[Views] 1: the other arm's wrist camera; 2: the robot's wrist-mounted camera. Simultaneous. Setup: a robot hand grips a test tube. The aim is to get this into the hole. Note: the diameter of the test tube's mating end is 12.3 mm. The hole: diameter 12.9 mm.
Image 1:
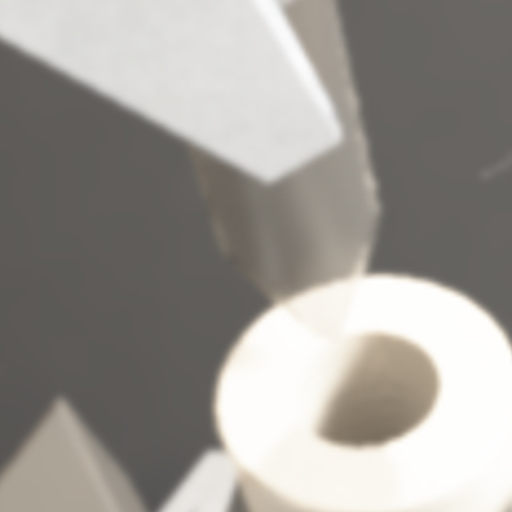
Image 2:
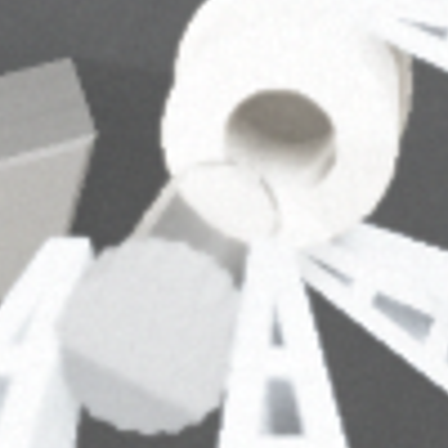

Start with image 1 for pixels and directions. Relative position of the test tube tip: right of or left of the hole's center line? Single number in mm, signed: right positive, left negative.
-2.1
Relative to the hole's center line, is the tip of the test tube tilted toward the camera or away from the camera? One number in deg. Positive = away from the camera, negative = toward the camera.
-6
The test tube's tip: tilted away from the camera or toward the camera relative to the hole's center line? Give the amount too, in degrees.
6° toward
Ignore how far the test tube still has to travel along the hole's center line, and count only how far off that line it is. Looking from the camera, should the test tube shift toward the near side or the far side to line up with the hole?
Near side
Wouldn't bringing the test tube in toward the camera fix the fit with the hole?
Yes
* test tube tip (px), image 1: (326, 326)
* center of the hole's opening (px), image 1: (367, 387)
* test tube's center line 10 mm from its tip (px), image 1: (302, 234)
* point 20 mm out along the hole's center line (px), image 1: (329, 221)
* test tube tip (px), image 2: (244, 175)
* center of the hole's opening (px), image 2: (279, 143)
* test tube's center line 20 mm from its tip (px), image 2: (200, 252)
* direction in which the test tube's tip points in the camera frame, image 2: [0.08, -0.42, 0.90]
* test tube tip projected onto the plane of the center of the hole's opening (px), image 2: (249, 159)
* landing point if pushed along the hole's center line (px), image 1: (335, 363)
